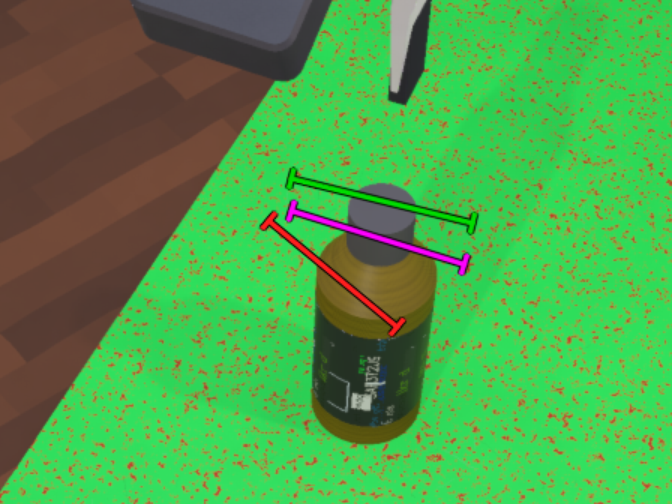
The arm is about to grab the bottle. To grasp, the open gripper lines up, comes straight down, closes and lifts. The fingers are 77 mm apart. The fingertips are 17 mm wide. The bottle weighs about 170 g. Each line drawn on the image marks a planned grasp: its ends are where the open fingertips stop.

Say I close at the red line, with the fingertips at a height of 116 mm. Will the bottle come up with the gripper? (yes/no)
no
